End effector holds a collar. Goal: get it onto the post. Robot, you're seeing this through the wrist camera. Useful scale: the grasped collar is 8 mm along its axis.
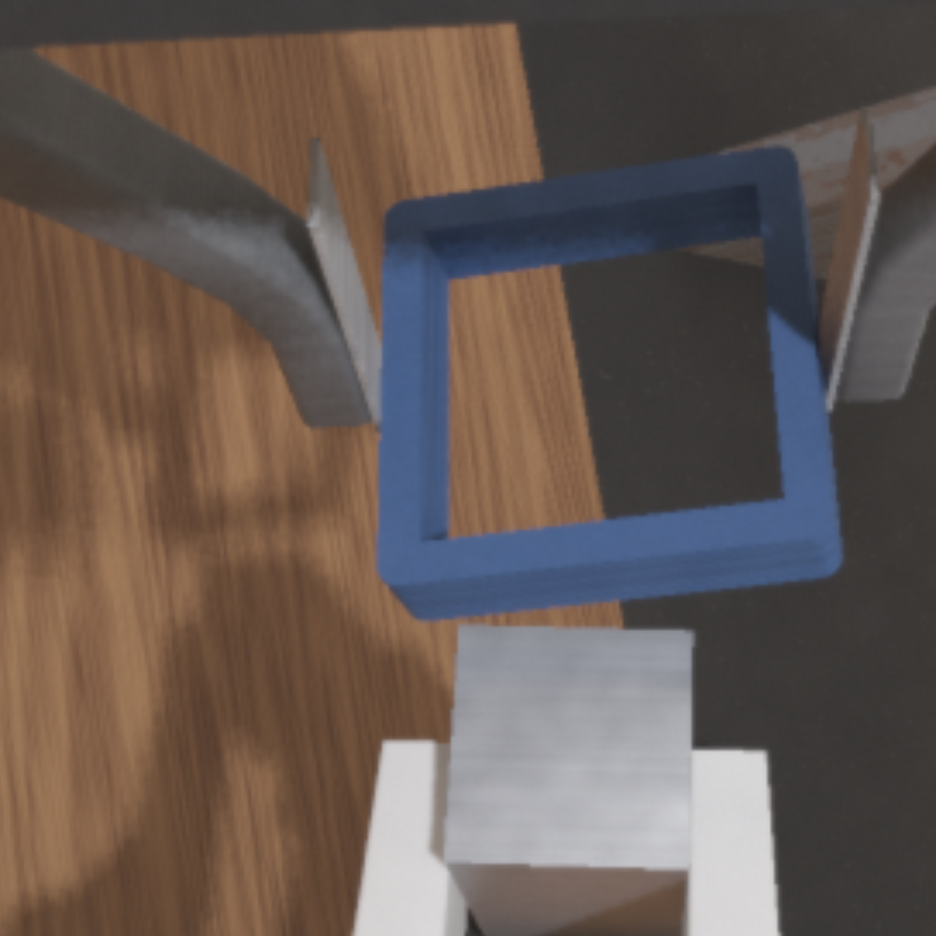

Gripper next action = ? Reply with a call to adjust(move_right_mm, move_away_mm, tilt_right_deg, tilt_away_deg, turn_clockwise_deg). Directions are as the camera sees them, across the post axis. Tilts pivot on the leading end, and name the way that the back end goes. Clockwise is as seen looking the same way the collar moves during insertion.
adjust(-5.8, -27.4, 10, -6, 5)
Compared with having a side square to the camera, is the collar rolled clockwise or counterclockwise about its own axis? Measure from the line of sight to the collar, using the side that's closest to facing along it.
clockwise
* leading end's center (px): [613, 403]
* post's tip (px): [570, 743]
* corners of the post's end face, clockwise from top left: [458, 624], [692, 630], [688, 869], [443, 862]
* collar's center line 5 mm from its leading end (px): [601, 376]
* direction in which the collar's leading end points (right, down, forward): [0.20, 0.46, 0.87]
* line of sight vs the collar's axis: 29°
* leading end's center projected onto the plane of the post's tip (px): [614, 431]
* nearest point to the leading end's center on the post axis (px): [568, 725]
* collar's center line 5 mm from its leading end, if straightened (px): [612, 380]
